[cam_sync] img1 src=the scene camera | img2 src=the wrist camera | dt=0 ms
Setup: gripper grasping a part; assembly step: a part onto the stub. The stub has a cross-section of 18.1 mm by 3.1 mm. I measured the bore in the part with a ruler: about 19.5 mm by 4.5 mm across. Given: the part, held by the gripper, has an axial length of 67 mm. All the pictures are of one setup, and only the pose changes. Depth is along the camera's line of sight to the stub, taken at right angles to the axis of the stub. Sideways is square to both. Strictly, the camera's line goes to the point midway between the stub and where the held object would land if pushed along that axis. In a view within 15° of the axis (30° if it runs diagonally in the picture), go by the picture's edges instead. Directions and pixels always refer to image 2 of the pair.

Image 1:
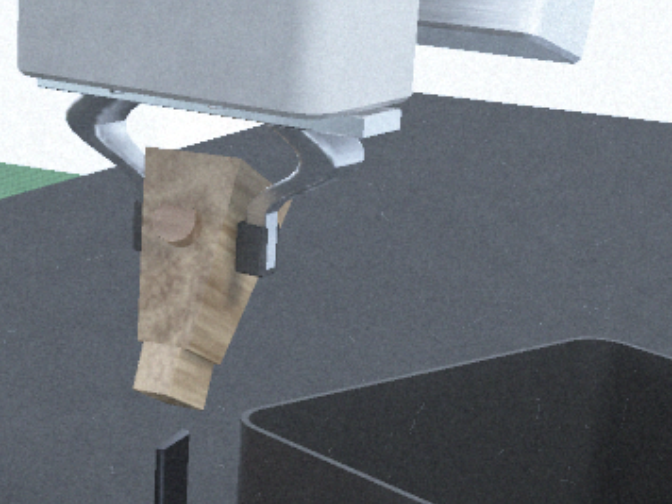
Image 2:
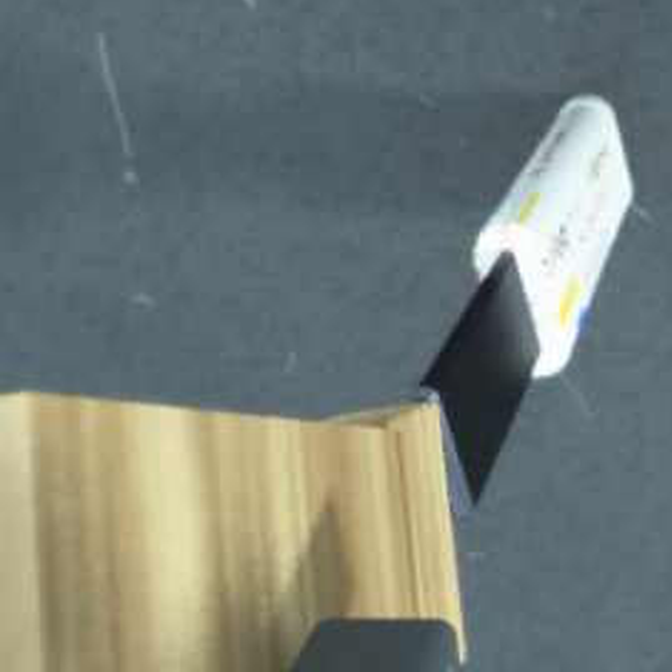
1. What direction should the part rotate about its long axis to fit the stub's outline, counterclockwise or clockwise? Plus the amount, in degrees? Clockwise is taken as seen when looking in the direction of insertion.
0°

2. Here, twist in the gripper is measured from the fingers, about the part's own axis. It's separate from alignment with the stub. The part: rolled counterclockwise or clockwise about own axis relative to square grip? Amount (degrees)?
10° counterclockwise
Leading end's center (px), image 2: [398, 536]

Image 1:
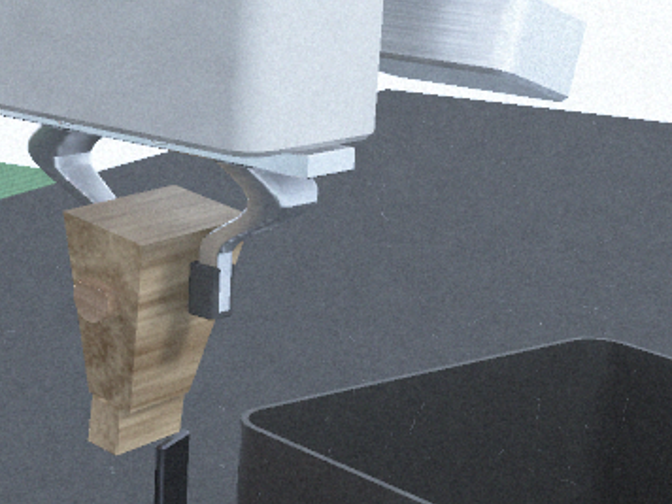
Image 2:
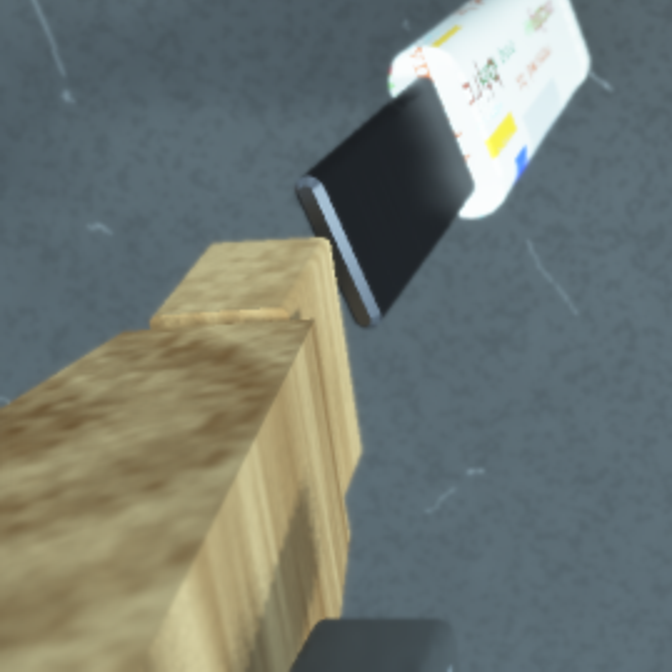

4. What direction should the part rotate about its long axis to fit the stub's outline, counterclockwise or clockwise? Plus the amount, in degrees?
16° counterclockwise

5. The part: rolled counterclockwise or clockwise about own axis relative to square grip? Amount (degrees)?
0°
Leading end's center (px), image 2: [288, 353]

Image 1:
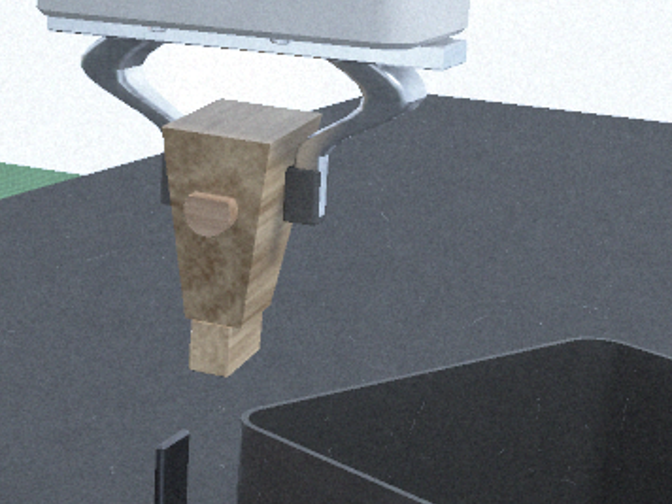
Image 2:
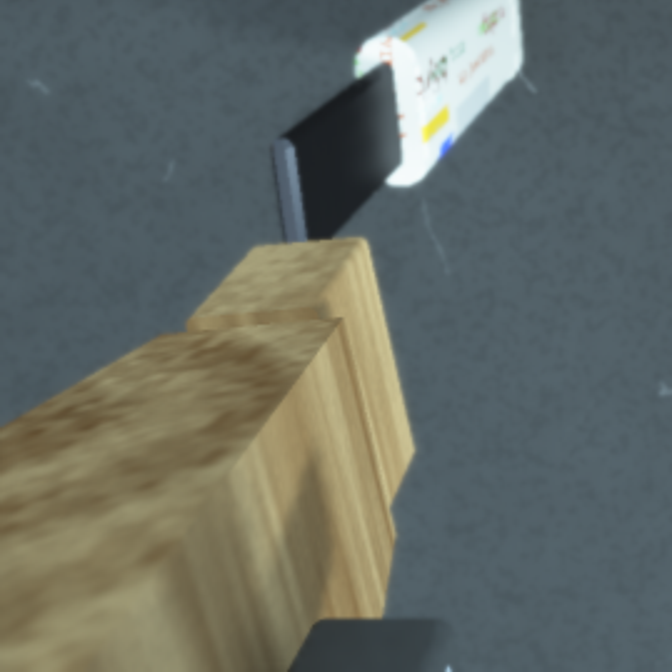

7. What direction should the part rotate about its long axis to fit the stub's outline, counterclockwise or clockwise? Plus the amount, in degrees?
4° clockwise

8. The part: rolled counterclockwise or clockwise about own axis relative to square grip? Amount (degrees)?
4° counterclockwise
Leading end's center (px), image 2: [336, 353]

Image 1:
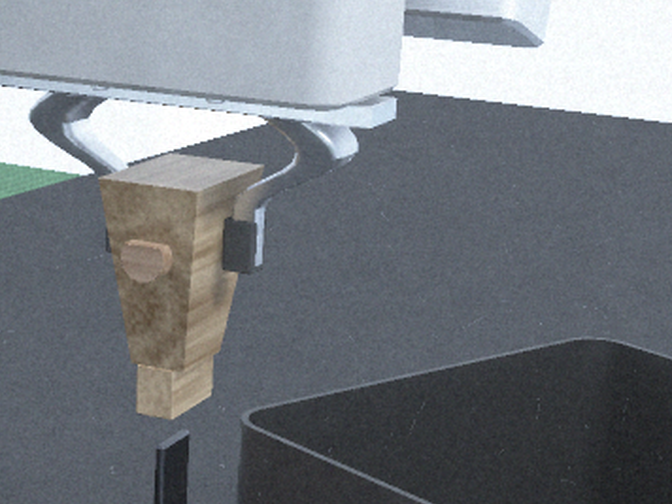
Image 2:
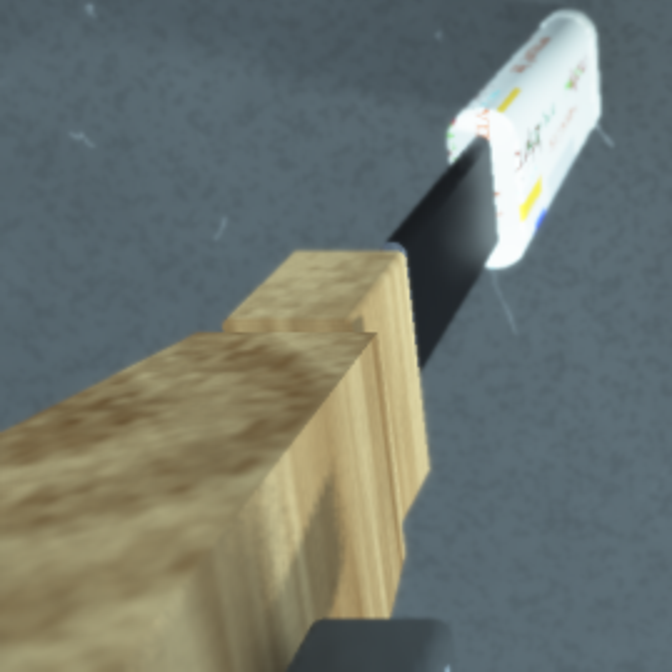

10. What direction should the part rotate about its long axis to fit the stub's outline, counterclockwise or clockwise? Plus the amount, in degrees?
0°

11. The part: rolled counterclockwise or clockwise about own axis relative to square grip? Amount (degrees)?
0°
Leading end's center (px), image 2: [363, 364]

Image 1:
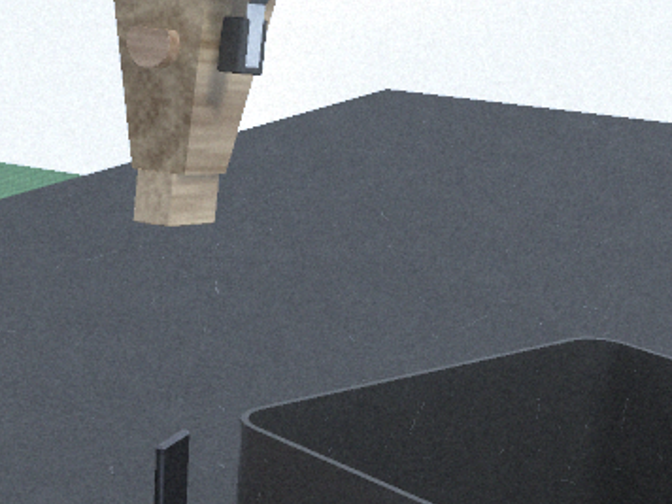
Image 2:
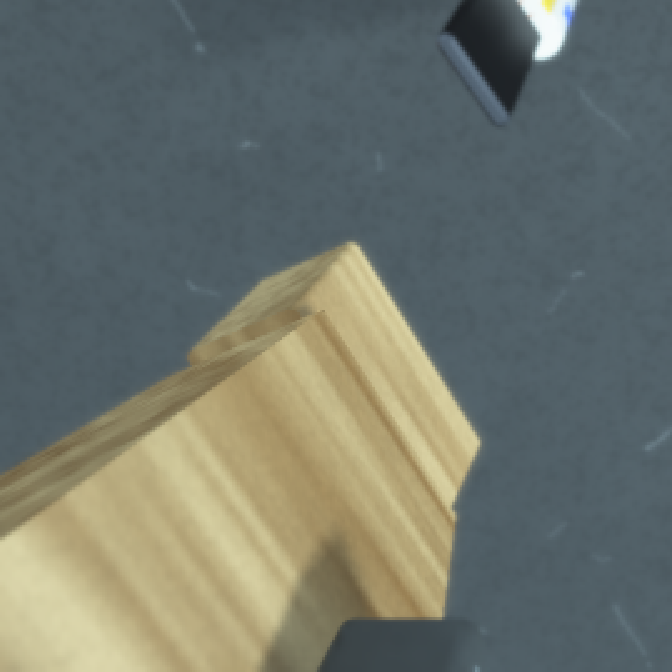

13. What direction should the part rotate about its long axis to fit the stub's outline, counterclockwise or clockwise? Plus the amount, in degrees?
3° counterclockwise

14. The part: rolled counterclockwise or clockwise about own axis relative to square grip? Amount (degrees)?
24° counterclockwise
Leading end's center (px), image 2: [373, 364]
